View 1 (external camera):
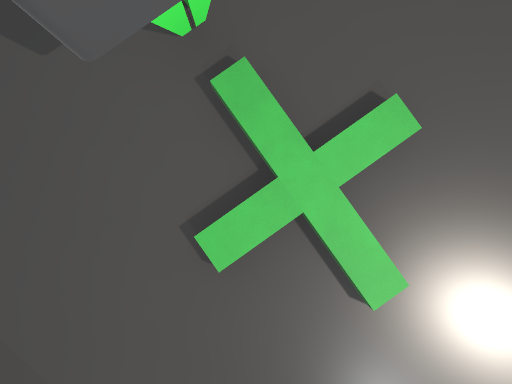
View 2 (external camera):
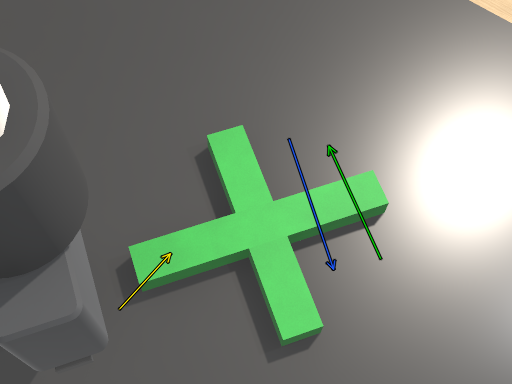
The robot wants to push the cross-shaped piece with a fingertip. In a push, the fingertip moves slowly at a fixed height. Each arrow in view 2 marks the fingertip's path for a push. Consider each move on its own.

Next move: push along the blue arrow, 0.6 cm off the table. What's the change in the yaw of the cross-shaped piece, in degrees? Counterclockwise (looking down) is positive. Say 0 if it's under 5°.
-39

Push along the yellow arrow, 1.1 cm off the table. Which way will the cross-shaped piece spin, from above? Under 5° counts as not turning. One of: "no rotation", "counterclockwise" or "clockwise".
clockwise
